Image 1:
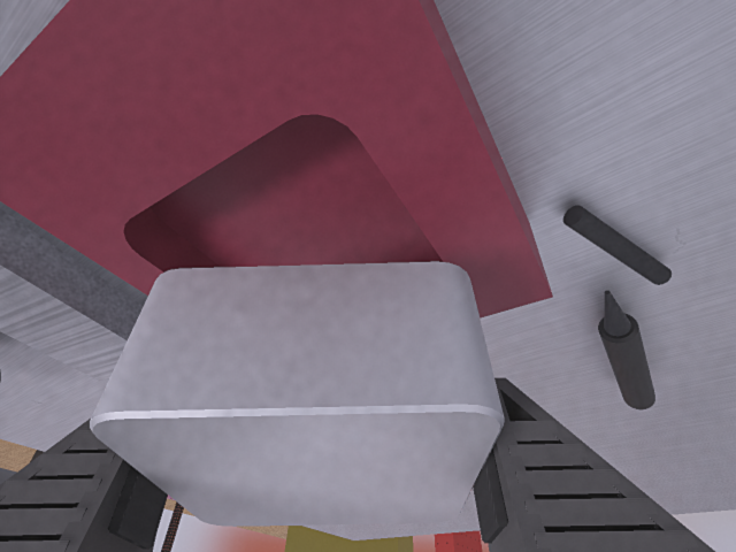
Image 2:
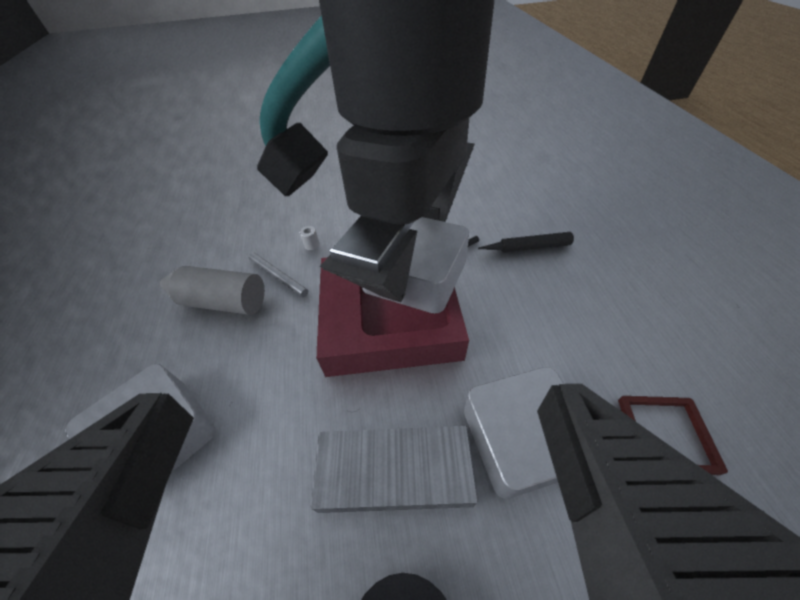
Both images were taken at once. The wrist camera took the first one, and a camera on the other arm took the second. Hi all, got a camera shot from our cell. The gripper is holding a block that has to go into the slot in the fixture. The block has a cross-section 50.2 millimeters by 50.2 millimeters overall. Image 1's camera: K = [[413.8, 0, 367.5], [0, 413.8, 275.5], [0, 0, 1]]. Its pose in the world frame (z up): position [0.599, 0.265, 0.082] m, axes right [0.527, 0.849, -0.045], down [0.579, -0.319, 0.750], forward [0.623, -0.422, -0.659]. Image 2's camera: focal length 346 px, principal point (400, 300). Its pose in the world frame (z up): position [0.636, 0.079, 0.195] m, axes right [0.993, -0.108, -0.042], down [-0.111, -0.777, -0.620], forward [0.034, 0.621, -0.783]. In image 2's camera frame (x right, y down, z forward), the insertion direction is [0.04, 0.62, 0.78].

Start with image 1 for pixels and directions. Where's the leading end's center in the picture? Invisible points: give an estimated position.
(325, 353)
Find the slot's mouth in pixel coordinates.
(299, 268)
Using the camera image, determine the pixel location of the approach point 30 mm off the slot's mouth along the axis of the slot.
(271, 405)
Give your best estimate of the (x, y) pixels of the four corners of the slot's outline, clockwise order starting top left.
(107, 232), (328, 95), (470, 300), (285, 357)
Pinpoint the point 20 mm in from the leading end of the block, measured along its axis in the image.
(318, 459)
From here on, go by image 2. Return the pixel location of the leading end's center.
(415, 274)
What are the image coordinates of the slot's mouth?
(402, 296)
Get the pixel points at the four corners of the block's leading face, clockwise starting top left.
(395, 241), (466, 258), (440, 315), (360, 291)
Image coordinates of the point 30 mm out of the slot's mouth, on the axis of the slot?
(400, 263)
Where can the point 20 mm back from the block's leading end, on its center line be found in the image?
(414, 248)
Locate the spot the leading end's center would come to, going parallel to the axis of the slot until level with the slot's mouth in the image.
(415, 292)
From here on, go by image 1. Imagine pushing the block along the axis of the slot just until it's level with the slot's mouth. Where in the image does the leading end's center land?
(334, 288)
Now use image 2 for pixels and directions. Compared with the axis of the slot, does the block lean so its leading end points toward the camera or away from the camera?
Toward
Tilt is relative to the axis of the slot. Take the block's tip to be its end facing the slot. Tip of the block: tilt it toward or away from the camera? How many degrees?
Away, 4°
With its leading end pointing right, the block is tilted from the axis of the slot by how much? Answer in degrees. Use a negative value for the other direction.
1
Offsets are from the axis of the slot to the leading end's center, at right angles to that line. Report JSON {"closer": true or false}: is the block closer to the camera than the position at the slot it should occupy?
{"closer": false}
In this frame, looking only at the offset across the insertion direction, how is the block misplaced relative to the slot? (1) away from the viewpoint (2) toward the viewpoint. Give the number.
1
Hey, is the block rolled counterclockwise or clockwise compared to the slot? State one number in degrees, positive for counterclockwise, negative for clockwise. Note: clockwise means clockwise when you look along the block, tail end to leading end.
-30
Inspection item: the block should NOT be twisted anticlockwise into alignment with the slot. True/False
False
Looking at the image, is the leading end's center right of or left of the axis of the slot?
Right
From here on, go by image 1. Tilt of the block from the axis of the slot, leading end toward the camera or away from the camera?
Away
